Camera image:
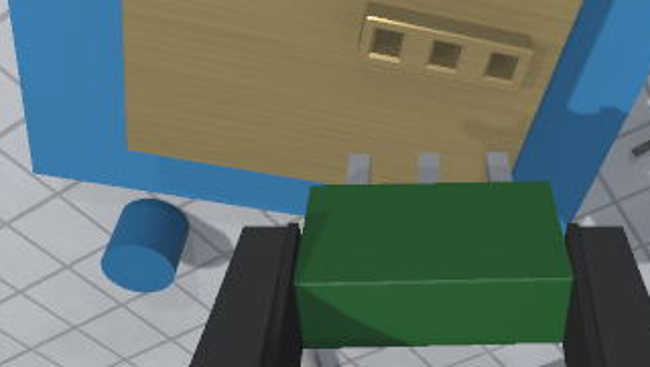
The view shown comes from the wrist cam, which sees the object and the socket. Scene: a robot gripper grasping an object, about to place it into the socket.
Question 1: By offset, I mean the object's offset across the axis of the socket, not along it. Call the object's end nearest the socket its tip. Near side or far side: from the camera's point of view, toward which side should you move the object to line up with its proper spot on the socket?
Near side
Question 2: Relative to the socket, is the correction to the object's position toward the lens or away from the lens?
Toward the lens
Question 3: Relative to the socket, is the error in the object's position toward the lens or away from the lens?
Away from the lens
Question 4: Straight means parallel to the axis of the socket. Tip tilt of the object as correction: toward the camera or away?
As correction, the tip should be tilted 5° toward the camera.
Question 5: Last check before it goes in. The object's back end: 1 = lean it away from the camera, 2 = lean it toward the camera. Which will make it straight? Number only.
1
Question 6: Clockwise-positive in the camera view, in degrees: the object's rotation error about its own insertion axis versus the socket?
-14°
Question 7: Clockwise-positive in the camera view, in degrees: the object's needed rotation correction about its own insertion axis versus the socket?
14°
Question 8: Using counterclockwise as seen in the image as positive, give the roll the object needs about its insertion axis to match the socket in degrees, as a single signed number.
-14
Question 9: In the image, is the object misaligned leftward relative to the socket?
Yes
